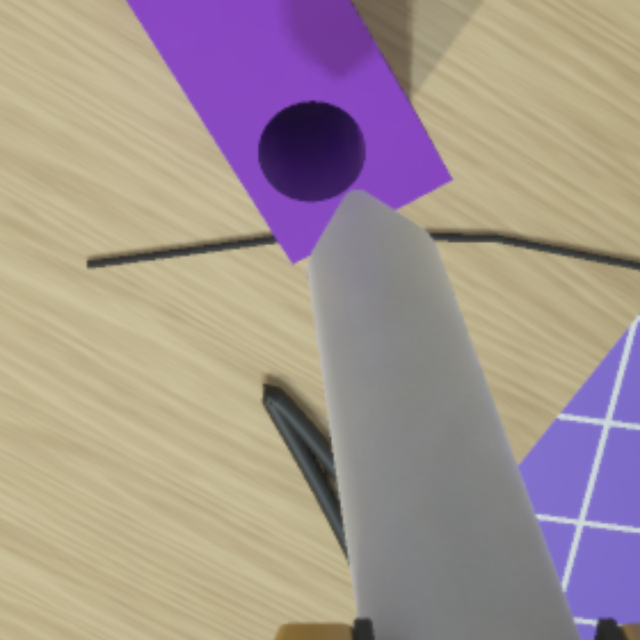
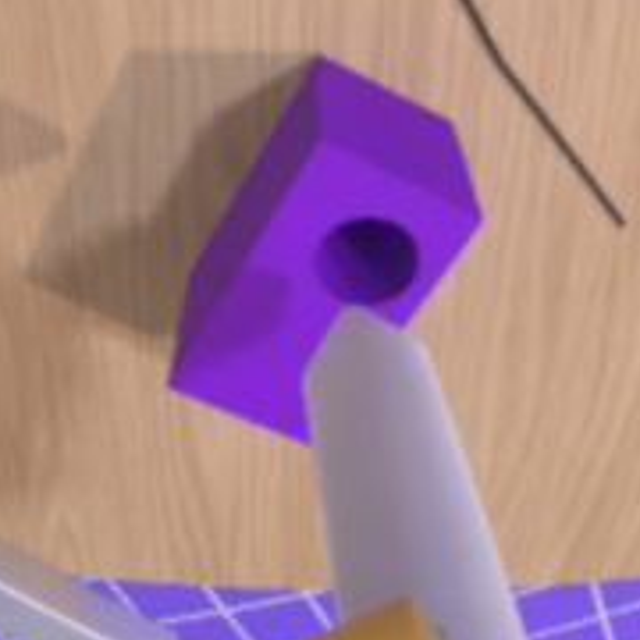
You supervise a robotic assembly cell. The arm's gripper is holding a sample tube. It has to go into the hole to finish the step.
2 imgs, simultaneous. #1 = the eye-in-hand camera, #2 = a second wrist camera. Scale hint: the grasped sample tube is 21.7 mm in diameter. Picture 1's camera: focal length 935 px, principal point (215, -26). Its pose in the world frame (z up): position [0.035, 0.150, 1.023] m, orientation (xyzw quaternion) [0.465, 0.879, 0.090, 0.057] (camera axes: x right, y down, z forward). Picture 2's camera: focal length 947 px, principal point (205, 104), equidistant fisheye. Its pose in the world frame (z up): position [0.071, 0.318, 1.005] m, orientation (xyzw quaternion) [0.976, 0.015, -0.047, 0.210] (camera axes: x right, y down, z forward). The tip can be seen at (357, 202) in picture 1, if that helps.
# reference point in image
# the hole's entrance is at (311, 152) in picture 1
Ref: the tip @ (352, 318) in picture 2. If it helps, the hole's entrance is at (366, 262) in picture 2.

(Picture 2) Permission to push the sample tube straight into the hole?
Not yet. Tilt the sample tube's tail end 6° to the left and 4° further from the camera, pivoting on its tip. Move the sample tube 3.5 mm to the right and 5.0 mm further from the camera. Then guide it straight in.
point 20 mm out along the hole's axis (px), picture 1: (320, 194)
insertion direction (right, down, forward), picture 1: [0.02, -0.21, 0.98]
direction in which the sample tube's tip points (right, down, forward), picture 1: [0.00, -0.33, 0.94]
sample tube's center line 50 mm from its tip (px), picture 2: (399, 505)
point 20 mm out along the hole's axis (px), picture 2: (371, 320)
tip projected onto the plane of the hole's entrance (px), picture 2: (348, 244)
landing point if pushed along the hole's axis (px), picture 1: (340, 147)
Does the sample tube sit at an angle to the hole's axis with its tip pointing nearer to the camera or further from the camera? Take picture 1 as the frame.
nearer
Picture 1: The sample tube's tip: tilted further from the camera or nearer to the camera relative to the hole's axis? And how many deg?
nearer, 7°
